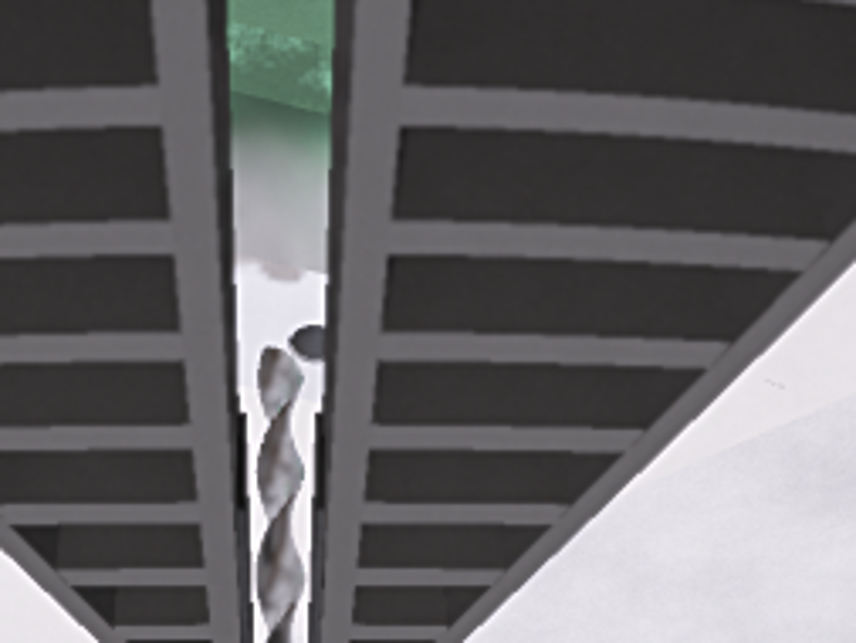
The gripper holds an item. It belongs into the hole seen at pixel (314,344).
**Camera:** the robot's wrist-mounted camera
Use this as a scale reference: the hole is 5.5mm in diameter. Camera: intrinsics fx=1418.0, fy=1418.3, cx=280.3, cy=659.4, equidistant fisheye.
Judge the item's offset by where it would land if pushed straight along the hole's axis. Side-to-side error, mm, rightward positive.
-4 mm

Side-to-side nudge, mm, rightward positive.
4 mm

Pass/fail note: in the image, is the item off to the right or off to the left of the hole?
Off to the left

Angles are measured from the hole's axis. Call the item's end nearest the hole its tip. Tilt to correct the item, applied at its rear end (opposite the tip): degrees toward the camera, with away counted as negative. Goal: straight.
4°

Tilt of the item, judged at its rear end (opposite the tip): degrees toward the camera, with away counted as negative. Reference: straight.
-4°

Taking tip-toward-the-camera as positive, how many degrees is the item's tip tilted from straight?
4 degrees

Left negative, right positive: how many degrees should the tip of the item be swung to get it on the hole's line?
2°

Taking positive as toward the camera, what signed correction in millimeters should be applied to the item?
-10 mm
